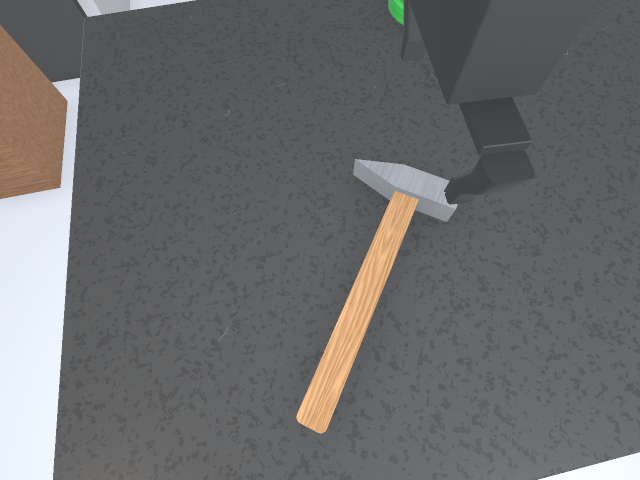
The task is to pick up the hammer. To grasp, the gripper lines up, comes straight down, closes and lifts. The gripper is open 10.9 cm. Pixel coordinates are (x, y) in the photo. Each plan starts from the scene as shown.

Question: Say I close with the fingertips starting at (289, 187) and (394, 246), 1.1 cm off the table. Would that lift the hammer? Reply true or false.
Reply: false

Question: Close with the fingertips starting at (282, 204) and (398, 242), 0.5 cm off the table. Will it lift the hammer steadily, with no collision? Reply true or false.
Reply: false

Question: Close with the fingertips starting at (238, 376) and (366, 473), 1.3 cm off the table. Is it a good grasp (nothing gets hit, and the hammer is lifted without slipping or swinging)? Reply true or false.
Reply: false

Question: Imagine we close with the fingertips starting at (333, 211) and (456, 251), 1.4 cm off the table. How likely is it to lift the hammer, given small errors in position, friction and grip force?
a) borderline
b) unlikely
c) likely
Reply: c

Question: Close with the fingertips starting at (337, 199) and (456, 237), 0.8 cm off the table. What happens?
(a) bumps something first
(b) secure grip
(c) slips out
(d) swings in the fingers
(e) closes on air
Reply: b

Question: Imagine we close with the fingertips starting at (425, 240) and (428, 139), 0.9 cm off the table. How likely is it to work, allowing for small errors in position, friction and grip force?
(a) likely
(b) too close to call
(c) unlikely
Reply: a
